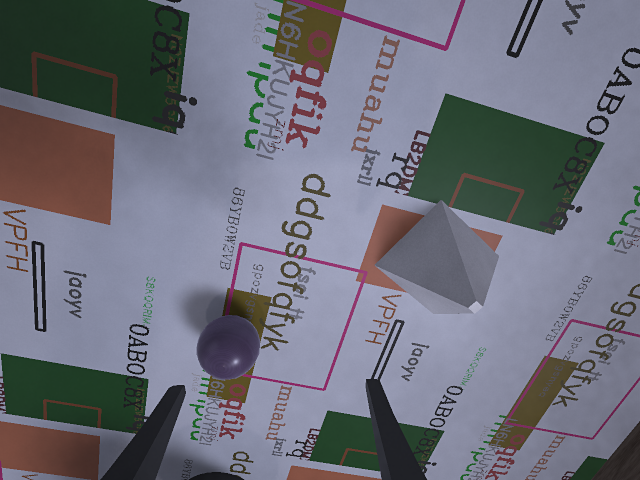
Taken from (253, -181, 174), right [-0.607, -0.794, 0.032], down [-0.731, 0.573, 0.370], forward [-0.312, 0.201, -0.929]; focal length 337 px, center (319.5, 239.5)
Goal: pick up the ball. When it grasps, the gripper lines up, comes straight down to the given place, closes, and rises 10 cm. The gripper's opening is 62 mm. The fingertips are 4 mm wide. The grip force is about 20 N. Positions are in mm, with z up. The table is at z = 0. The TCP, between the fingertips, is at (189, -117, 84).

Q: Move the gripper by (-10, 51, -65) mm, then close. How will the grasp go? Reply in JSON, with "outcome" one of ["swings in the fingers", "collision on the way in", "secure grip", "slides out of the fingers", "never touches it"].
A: {"outcome": "secure grip"}

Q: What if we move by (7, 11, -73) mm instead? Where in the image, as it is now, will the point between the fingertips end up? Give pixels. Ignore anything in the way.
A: (264, 284)

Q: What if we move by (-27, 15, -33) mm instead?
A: (295, 381)

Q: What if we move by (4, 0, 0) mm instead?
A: (267, 378)

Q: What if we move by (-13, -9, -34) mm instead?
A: (317, 334)

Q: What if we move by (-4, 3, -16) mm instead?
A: (280, 365)

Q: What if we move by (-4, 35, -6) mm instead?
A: (214, 422)

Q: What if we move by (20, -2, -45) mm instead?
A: (258, 280)

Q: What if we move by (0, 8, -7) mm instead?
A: (262, 380)
